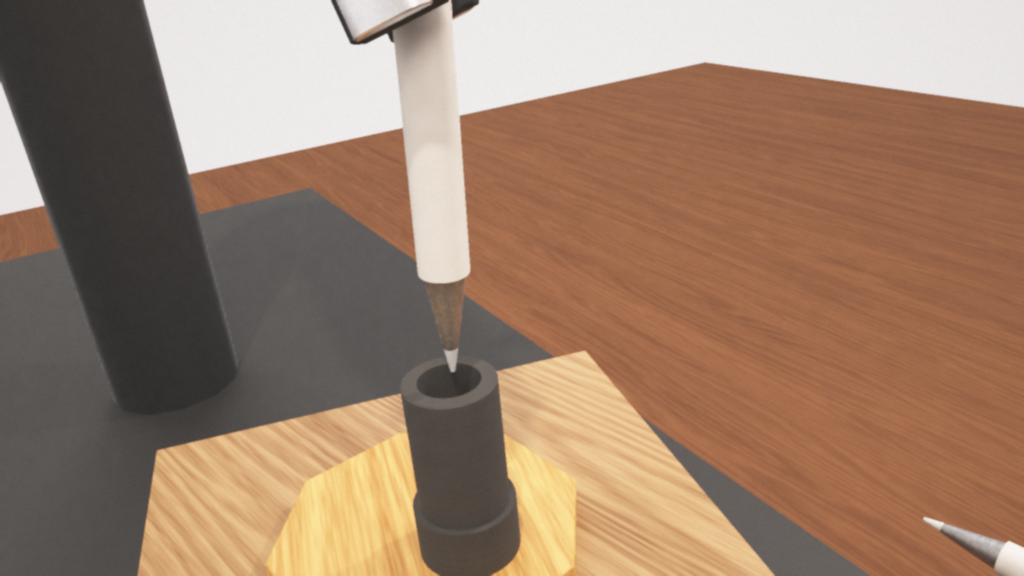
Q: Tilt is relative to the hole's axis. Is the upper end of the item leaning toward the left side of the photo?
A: No
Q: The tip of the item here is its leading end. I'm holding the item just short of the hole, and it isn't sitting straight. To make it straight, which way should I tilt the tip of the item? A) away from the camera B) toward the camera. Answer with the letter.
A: B
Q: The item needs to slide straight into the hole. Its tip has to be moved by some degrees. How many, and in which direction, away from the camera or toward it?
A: 2 degrees, toward the camera.
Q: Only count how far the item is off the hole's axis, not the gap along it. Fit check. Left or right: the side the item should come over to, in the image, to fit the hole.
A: Left
